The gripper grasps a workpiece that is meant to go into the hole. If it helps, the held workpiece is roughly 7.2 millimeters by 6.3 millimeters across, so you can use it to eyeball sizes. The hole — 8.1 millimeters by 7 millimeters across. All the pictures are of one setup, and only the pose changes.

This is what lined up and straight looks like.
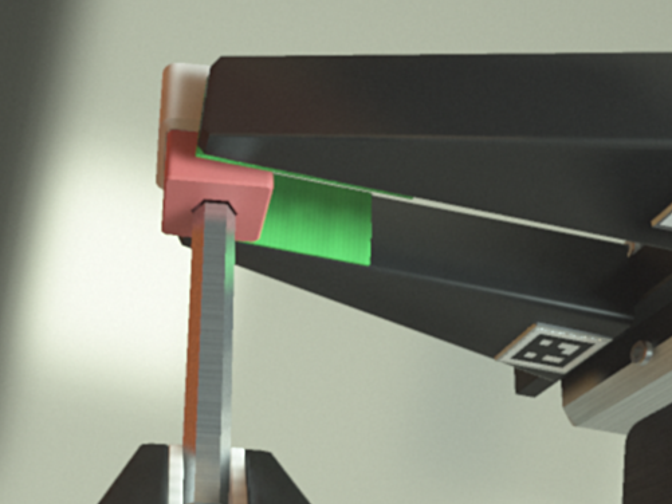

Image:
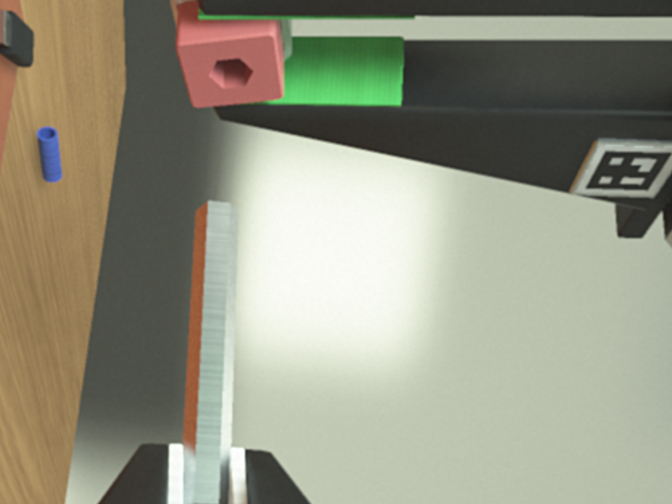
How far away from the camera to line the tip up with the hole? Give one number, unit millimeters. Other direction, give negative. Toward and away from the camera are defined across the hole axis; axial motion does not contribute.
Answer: -1

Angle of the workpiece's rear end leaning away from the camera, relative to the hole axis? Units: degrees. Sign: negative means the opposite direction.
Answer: -1
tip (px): [217, 210]
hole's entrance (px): [231, 73]
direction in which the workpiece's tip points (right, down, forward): [0.05, -0.92, 0.38]

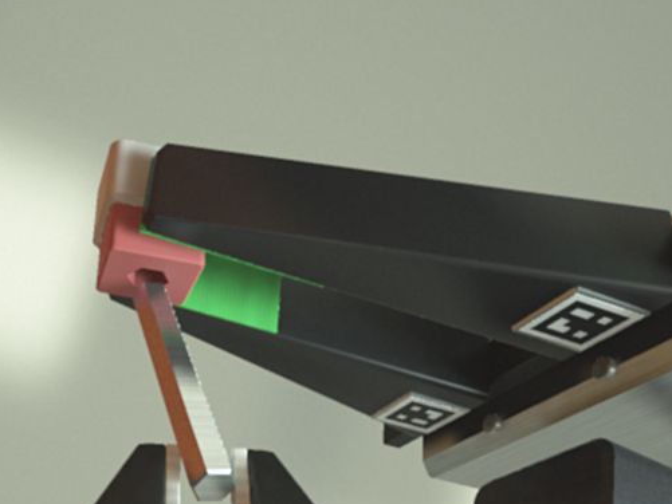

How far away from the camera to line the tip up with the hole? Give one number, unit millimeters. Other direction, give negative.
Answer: -3

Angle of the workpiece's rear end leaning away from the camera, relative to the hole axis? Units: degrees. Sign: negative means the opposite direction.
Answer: -29
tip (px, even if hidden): [150, 296]
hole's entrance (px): [148, 279]
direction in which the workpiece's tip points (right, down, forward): [-0.22, -0.61, 0.76]
